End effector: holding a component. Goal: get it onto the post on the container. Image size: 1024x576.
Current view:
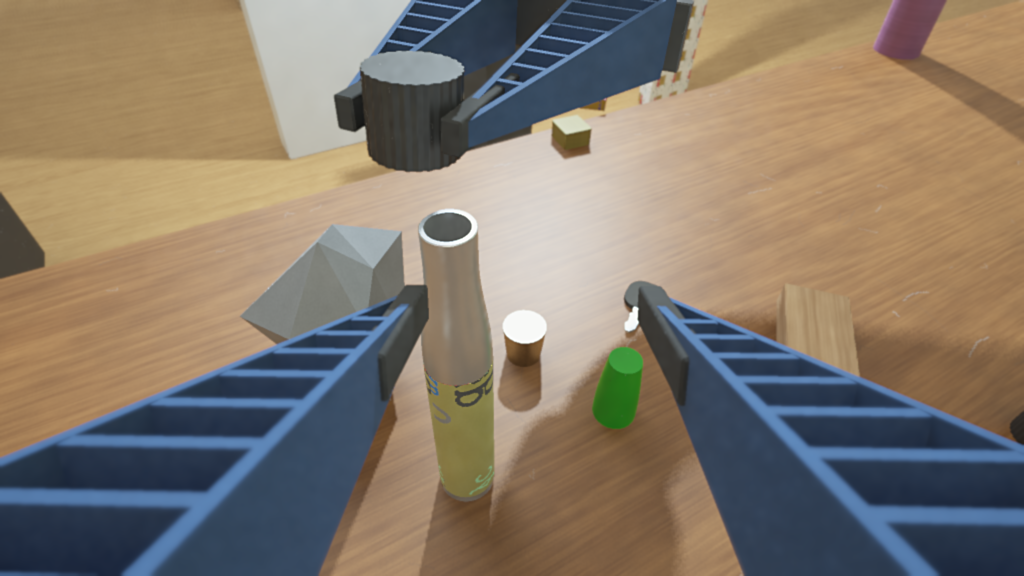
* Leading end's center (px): (415, 150)
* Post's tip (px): (447, 226)
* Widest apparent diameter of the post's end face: 60 px
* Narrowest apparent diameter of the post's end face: 37 px
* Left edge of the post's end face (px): (417, 229)
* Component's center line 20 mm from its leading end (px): (412, 67)
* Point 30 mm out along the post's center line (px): (439, 123)
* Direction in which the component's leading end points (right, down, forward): [-0.07, 0.78, 0.62]
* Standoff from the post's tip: 2.1 cm
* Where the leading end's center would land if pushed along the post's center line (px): (423, 219)
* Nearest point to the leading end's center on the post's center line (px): (442, 157)
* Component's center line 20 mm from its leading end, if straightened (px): (406, 70)

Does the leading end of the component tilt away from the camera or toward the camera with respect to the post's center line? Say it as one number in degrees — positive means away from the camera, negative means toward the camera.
-5

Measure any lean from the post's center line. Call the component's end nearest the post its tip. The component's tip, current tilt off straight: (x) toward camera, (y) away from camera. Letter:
x

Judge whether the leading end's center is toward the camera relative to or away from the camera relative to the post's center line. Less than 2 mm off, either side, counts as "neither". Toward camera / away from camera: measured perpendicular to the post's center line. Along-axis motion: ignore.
Away

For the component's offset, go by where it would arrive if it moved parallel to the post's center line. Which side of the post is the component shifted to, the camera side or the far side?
The far side, 4 mm.

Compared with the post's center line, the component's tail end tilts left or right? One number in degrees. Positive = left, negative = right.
-4
